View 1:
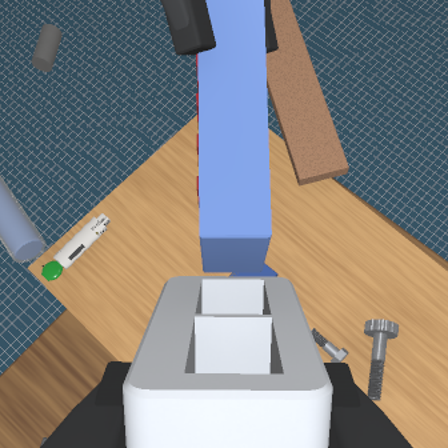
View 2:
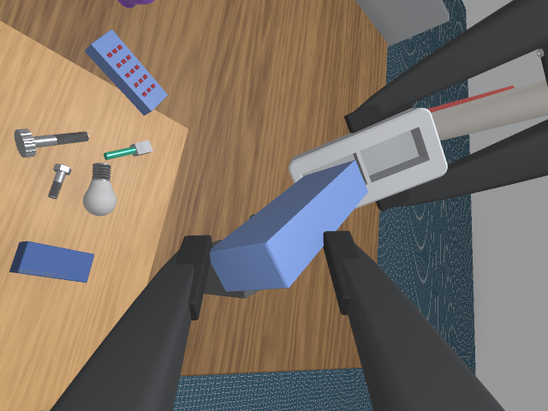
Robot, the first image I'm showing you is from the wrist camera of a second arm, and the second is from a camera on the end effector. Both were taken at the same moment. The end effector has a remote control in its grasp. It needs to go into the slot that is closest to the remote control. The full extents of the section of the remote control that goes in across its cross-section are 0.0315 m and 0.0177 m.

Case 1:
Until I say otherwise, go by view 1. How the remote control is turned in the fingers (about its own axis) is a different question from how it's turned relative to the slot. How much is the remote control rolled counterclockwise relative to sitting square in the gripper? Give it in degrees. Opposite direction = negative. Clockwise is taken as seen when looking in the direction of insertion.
28.0
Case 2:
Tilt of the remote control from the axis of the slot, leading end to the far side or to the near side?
Near side
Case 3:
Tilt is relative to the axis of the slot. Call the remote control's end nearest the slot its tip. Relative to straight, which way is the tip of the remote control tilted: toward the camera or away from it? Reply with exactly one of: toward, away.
toward
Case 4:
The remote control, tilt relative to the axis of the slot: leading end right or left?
Right
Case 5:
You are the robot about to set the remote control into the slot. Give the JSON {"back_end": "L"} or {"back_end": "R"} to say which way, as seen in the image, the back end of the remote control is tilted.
{"back_end": "L"}
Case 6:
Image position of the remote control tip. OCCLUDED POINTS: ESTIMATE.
(234, 257)
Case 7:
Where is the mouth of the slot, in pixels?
(232, 295)
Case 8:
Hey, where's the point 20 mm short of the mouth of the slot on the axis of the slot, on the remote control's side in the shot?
(233, 223)
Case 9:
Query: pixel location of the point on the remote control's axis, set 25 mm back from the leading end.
(232, 171)
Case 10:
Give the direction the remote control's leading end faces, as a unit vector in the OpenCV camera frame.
[0.02, 0.98, -0.20]
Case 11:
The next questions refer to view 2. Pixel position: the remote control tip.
(335, 183)
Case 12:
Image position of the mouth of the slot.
(333, 179)
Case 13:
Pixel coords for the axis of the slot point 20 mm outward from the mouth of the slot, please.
(337, 186)
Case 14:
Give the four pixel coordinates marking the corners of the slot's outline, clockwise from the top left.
(299, 175), (355, 152), (367, 184), (312, 205)
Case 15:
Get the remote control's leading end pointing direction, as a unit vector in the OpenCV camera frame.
[0.52, -0.42, 0.74]
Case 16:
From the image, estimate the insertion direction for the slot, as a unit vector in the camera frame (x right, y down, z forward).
[0.07, -0.25, 0.97]
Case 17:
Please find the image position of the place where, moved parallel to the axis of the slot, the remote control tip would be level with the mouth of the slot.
(333, 179)
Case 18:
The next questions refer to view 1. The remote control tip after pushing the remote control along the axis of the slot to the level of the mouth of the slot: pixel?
(233, 295)
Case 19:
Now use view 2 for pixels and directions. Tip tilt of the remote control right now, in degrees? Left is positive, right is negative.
-27.6°
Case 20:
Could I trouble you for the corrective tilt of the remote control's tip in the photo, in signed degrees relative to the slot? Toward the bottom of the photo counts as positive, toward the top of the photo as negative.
+12.8°
